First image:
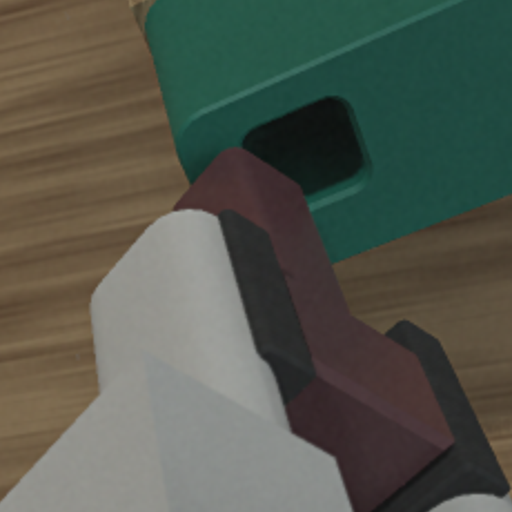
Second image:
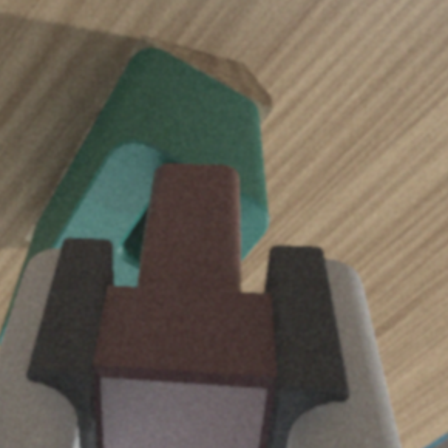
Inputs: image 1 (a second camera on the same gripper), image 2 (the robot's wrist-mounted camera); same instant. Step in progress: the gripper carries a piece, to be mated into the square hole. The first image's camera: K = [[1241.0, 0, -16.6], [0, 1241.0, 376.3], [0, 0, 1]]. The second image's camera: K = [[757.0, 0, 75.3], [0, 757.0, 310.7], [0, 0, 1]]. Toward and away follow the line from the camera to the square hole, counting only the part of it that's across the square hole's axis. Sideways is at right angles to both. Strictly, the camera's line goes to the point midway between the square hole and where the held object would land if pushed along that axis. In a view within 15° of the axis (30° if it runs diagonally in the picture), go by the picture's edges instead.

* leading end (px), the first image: (236, 205)
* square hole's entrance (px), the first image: (305, 160)
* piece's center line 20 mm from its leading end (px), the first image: (262, 287)
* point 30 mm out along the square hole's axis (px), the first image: (357, 283)
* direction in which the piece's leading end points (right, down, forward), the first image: [0.00, -0.62, 0.78]
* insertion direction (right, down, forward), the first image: [0.00, -0.61, 0.79]
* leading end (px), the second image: (194, 201)
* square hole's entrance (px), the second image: (169, 244)
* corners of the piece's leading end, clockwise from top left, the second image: (152, 163), (240, 165), (233, 238), (151, 235)
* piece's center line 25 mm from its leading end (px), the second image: (188, 291)
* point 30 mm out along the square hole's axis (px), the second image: (160, 356)
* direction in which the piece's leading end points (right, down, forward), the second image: [0.15, -0.63, 0.76]
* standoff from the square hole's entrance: 0.1 cm
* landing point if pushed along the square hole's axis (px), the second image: (194, 197)
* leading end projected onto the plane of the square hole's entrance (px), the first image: (234, 199)
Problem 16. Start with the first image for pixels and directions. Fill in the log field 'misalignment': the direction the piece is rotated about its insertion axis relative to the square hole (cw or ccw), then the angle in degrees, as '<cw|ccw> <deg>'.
ccw 30
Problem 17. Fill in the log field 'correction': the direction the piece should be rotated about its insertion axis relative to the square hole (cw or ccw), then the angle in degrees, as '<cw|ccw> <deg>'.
cw 30
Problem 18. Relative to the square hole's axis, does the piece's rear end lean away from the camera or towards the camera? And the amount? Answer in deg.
1 deg away
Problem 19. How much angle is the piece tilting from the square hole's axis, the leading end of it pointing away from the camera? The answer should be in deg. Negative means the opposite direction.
-1
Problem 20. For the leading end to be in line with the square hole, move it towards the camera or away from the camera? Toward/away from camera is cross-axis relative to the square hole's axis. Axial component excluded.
towards
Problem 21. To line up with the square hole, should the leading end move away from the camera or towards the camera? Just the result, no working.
towards
